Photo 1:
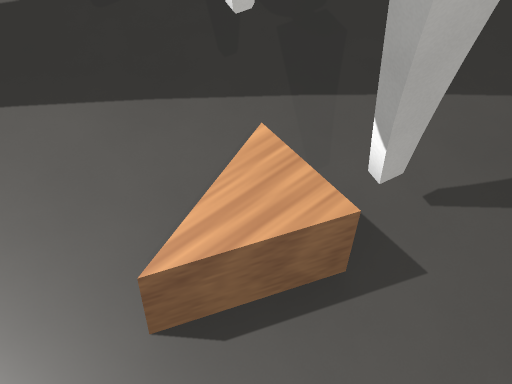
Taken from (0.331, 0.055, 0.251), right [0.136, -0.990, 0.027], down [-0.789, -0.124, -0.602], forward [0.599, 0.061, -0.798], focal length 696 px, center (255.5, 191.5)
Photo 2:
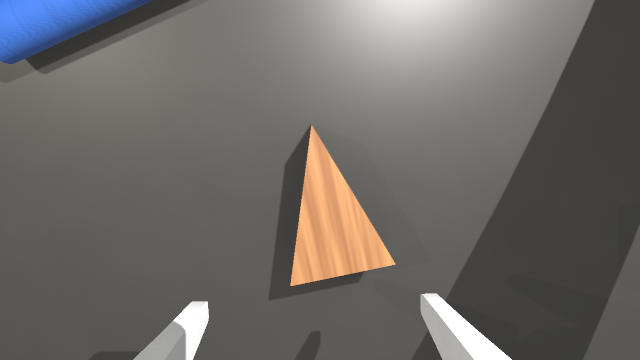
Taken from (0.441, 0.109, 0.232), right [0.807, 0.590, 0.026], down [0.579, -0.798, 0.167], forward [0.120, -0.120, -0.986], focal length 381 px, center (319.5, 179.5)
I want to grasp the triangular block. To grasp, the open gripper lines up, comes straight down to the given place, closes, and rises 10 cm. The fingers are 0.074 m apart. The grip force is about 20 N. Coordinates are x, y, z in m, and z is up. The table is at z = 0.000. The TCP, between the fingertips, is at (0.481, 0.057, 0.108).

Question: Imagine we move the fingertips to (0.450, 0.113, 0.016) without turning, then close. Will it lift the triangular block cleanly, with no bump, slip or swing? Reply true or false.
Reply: true

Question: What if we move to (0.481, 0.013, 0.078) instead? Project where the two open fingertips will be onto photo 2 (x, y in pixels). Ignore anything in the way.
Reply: (169, 352) and (338, 345)

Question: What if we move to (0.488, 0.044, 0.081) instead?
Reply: (220, 310) and (395, 304)

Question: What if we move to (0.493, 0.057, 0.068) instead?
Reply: (253, 279) and (415, 274)

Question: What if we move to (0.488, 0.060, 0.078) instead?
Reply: (243, 277) and (415, 272)

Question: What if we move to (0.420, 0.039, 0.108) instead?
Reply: (22, 252) and (245, 245)

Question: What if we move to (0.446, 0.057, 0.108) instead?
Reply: (119, 253) and (339, 246)

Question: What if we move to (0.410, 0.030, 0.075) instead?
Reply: (50, 228) and (228, 222)
